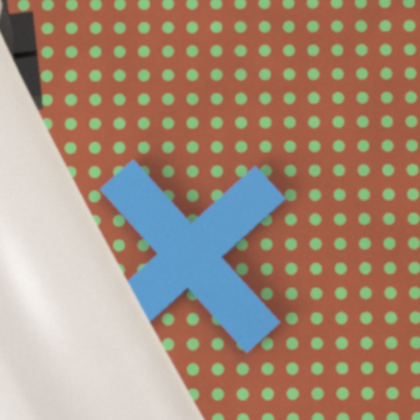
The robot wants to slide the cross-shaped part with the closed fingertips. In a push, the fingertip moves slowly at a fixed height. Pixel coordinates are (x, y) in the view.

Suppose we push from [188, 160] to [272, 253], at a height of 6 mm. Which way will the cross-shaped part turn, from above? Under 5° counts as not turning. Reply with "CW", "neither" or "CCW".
CW
